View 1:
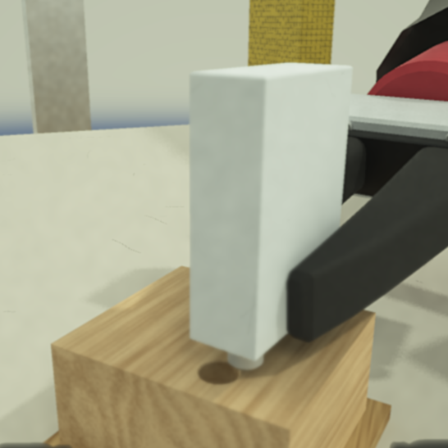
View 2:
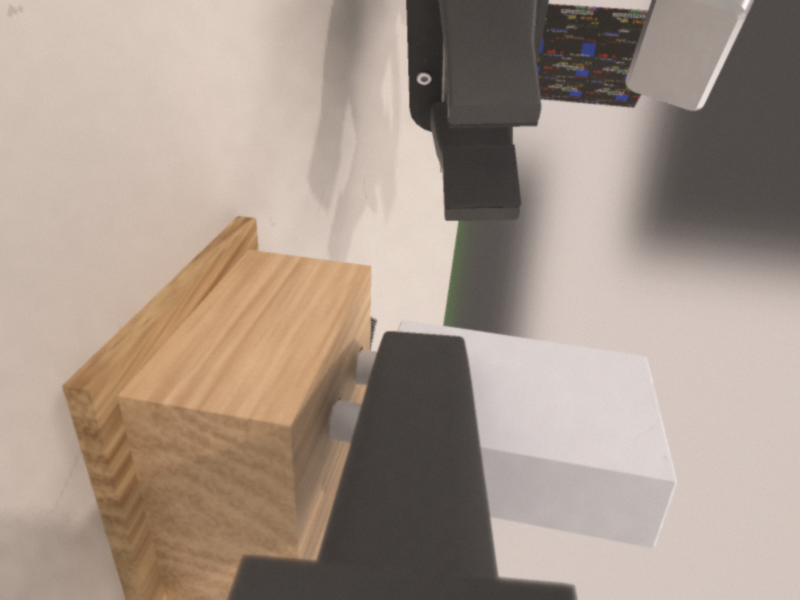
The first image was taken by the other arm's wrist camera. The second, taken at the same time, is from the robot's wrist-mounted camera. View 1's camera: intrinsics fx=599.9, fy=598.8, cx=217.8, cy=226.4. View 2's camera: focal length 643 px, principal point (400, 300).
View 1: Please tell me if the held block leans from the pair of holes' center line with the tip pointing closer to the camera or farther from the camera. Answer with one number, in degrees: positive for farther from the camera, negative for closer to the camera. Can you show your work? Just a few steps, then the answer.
If it were straight, the held block would be seen about 60° from end-on
It's seen about 60° from end-on
Its back end leans 60 - 60 = 0°
So: 0

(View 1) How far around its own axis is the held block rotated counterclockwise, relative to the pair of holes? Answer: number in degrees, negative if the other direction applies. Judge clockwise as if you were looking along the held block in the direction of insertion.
-3

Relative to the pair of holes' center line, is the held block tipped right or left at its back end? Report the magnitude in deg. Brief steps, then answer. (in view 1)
Tip at (266, 343)
50 mm back along its center line: (276, 119)
If it were straight, that would be at (275, 119)
The difference has a component of 1.1 px right
At about 5.1 px/mm, that's 1.1 / 5.1 = 0.2 mm
Its back end leans asin(0.2 / 50) = 0° that way
So: 0°

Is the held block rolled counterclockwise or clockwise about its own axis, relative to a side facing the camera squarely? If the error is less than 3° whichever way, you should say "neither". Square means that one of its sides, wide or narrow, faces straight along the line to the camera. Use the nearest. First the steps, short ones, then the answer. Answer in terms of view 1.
Across its tip, its midline runs from (252, 339) to (281, 348)
Square to the camera, that would run from (250, 342) to (283, 344)
So it's rolled about 28° clockwise
So: Clockwise

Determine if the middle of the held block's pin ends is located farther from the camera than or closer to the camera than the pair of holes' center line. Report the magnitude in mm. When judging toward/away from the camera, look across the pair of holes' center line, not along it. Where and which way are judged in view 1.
2.9 mm farther

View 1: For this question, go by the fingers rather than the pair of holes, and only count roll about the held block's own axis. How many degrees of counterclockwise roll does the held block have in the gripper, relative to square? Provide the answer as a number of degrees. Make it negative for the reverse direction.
0
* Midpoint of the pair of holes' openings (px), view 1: (240, 352)
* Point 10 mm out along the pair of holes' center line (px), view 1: (241, 311)
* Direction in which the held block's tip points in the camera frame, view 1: [-0.01, 0.95, 0.32]
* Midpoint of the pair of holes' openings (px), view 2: (349, 389)
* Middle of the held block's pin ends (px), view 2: (345, 391)
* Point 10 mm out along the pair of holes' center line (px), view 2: (395, 397)
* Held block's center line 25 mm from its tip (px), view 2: (468, 411)
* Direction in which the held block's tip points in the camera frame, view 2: [-0.98, -0.14, 0.15]
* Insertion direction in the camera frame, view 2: [-0.98, -0.14, 0.15]
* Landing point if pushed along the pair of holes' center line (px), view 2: (342, 390)
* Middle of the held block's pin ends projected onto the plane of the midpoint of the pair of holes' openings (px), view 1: (266, 346)
